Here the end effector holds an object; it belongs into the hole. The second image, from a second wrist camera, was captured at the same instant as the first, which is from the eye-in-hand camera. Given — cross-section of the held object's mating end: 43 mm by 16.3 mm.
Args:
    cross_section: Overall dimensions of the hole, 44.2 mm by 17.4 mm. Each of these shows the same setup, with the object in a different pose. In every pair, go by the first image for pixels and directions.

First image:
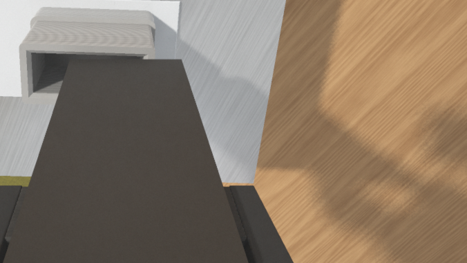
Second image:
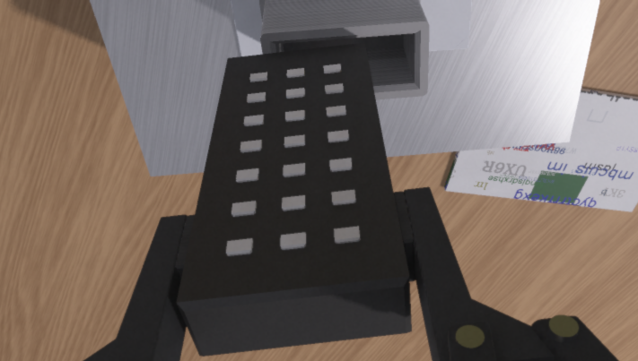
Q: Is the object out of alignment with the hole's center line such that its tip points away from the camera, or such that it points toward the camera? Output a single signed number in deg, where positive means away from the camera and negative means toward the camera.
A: 0
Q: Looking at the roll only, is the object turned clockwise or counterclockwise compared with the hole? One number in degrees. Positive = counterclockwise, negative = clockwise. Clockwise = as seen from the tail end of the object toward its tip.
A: +2
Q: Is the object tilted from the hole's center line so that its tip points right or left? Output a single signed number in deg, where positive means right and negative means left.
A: 0
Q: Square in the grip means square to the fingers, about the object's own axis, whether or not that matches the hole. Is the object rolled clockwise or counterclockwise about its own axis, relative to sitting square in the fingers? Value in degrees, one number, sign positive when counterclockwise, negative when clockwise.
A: 0
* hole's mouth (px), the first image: x=87, y=76
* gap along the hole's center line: 0.5 mm

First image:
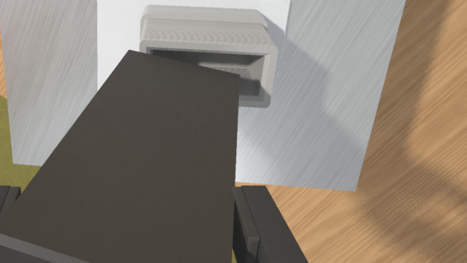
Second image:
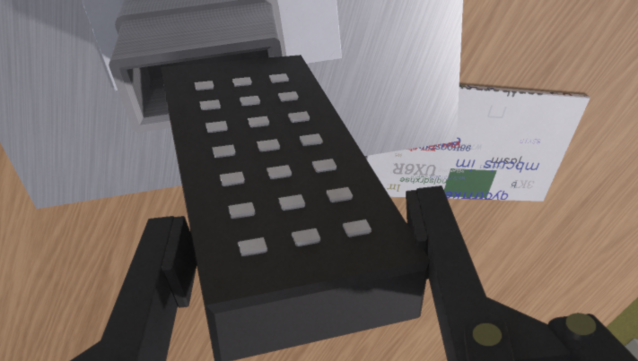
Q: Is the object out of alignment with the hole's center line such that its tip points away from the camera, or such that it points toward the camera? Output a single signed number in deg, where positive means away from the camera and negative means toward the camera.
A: +1
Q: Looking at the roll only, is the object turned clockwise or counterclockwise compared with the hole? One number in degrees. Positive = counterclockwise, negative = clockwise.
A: -7
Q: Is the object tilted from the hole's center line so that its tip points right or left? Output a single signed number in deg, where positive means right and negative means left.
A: +8
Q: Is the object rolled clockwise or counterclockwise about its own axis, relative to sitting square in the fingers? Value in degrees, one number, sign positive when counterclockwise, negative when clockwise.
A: -8
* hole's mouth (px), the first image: x=205, y=74
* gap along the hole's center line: 3.4 mm

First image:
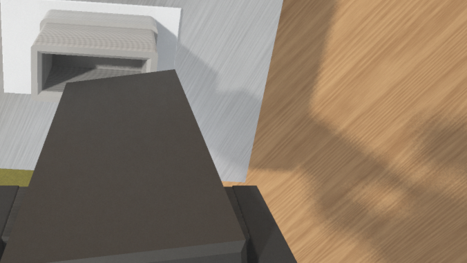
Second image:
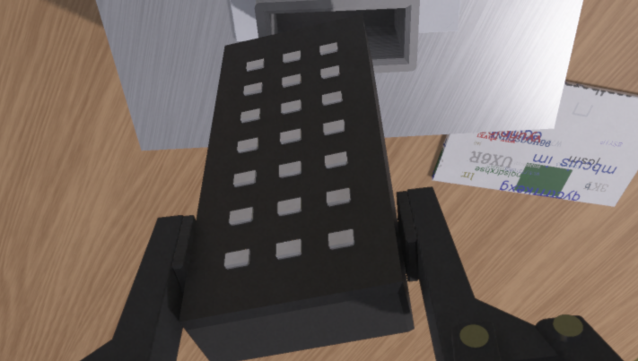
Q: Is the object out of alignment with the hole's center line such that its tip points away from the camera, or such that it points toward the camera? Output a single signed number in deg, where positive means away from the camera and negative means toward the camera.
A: +6
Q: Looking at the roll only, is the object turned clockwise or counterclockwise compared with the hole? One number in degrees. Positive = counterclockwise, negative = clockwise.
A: +11
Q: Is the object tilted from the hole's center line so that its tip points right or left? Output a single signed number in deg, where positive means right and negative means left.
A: 0
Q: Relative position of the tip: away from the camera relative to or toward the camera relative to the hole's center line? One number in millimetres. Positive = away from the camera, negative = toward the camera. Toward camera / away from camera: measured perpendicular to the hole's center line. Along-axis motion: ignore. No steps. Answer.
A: +1.1
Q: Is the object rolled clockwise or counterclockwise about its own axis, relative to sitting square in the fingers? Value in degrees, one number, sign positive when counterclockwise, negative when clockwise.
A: +7
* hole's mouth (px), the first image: x=93, y=77
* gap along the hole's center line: 11.5 mm

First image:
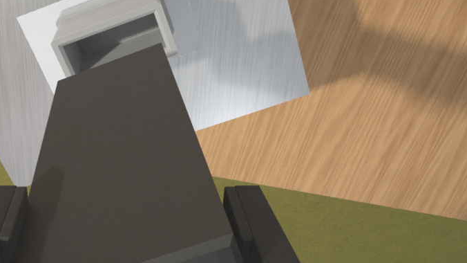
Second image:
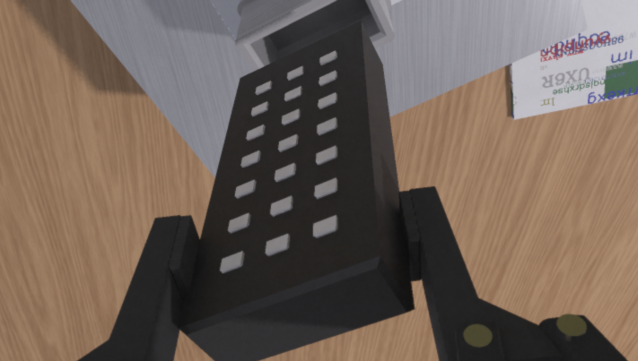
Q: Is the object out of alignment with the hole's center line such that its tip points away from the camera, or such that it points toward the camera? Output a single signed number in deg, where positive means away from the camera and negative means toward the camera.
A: +1
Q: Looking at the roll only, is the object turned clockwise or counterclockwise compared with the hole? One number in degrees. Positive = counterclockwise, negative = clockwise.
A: 0
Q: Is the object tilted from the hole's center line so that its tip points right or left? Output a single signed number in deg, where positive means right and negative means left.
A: -2
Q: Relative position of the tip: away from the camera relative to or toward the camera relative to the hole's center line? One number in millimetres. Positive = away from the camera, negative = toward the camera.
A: +2.6
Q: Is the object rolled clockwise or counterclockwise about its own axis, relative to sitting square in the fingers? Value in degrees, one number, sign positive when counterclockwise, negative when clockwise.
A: +21
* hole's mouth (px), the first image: x=114, y=47
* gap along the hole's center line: 28.3 mm

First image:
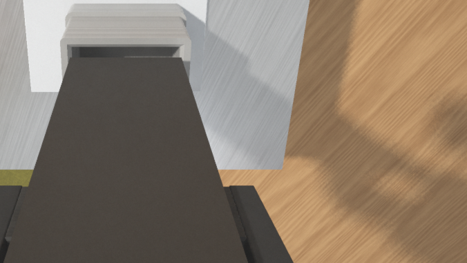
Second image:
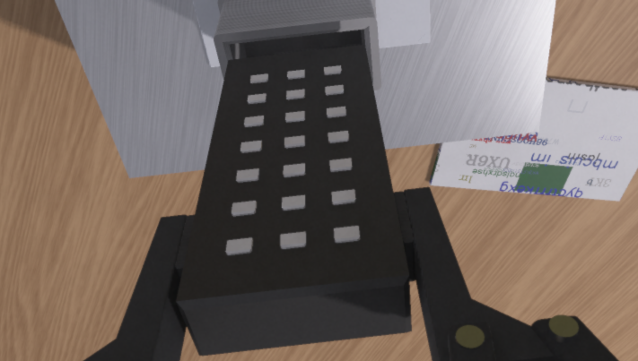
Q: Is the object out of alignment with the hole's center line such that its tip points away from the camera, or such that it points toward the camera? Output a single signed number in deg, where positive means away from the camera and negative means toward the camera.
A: 0
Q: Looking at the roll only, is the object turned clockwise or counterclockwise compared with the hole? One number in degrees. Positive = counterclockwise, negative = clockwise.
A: 0
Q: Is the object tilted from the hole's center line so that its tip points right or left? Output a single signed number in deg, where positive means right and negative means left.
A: 0
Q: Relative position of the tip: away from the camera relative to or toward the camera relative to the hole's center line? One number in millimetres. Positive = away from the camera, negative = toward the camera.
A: 0.0
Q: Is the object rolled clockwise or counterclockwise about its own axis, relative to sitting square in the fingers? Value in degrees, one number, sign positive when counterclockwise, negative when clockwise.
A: 0
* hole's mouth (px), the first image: x=125, y=68
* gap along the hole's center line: 7.7 mm
